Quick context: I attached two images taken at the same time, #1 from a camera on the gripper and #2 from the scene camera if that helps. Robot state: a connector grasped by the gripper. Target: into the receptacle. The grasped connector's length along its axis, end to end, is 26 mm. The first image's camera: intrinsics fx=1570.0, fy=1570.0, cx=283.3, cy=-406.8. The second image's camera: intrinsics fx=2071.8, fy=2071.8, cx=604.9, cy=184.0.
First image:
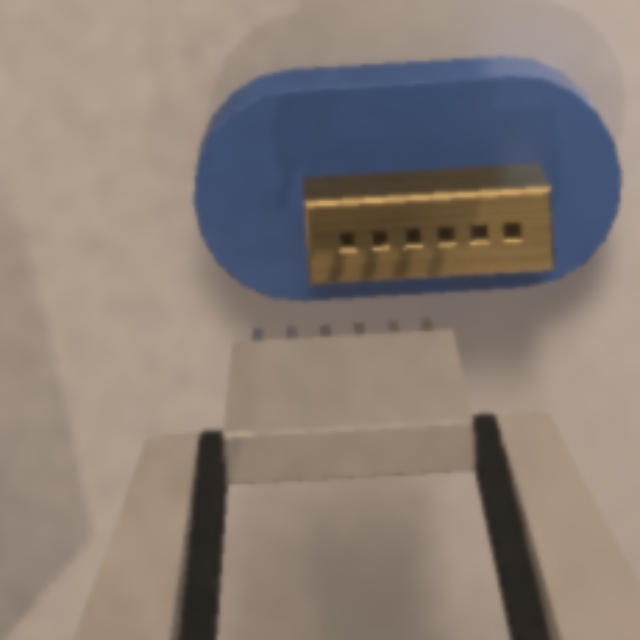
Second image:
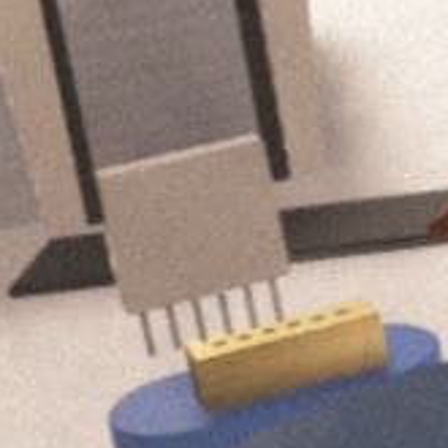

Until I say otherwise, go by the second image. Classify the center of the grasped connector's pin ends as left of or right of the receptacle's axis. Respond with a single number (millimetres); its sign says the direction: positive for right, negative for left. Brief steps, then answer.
Leading end at (217,338), receptacle at (281,327)
Gap along the axis ≈ 3.5 mm
Pushed straight in, it lands at (222,362)
Its miss has a component of 65.0 px left
Scale that way ≈ 7.45 px/mm
Offset = 65.0 / 7.45 = 8.7 mm
Answer: -8.7
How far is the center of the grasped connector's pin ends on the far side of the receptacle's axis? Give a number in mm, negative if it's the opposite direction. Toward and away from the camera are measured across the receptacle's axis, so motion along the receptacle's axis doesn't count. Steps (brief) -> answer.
The second image: leading end at (217,338), receptacle at (281,327)
The first image: leading end at (342,328), receptacle at (430,237)
Let g be the gap along the axis, d the offset away from the second image's camera, and s the offset to the right in the second image
s ≈ -8.7 mm
In the second image it looks 0.3 mm out along the axis: 0.94 g + 0.33 d + 0.01 s = 0.3
In the first image it looks 6.8 mm out along the axis: 0.38 g - 0.88 d + 0.28 s = 6.8
Solving: g = 3.6 mm, d = -9.0 mm
Answer: -9.0
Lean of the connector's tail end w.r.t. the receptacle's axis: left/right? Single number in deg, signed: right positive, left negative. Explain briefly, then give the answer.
Leading end at (217,338)
20 mm back along its center line: (186,196)
If it were straight, that would be at (187,197)
The difference has a component of 1.7 px left
At about 7.79 px/mm, that's 1.7 / 7.79 = 0.2 mm
Its tail end leans asin(0.2 / 20) = 1° that way, so its leading end points right
Answer: -1
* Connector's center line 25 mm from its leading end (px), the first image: (349,450)
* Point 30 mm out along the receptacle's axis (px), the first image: (460,375)
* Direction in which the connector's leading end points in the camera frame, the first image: [0.01, 0.04, 1.00]
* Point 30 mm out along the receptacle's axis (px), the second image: (240,121)
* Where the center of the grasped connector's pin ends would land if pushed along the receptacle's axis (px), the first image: (341,313)
